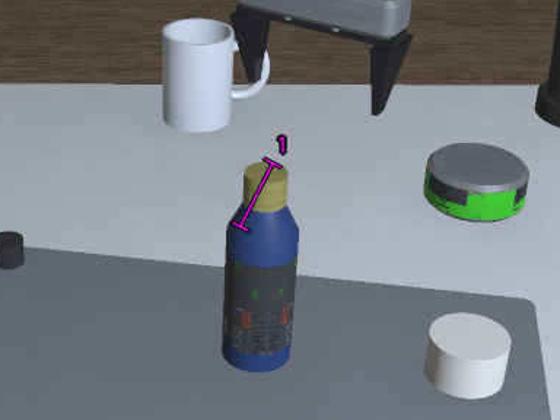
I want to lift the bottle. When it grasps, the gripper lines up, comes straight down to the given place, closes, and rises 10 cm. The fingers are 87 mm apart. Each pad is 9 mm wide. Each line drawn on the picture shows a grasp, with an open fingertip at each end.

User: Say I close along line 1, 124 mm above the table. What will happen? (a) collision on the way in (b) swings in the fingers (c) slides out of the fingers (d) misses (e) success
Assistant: e
